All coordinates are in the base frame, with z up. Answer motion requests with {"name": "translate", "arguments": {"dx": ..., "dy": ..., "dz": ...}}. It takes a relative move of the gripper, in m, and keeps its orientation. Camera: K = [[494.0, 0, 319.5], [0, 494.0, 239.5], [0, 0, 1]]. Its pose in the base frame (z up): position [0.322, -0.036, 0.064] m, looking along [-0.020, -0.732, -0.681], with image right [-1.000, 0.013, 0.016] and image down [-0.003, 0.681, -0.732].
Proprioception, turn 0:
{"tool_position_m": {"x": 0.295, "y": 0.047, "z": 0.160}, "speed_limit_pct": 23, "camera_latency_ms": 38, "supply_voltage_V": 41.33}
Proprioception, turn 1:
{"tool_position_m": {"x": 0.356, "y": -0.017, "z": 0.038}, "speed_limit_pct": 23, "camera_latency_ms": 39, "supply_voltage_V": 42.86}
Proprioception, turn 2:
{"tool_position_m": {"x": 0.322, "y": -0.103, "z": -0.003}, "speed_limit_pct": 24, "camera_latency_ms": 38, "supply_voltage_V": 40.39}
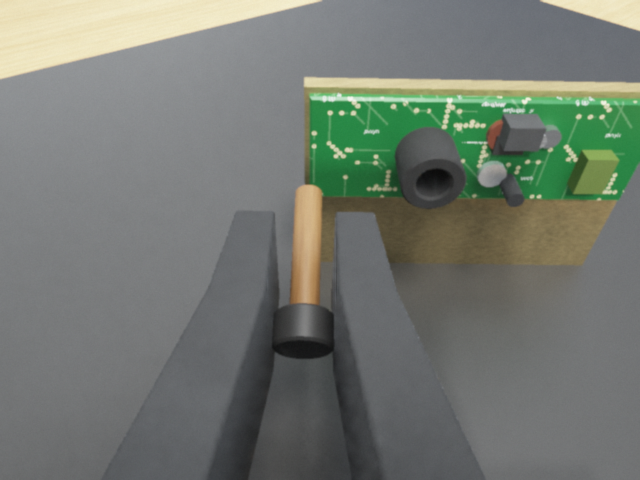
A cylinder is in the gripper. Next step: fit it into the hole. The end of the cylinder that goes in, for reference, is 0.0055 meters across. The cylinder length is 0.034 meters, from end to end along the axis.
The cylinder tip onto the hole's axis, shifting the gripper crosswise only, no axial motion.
{"name": "translate", "arguments": {"dx": -0.027, "dy": 0.000, "dz": -0.001}}

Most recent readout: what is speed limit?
24%
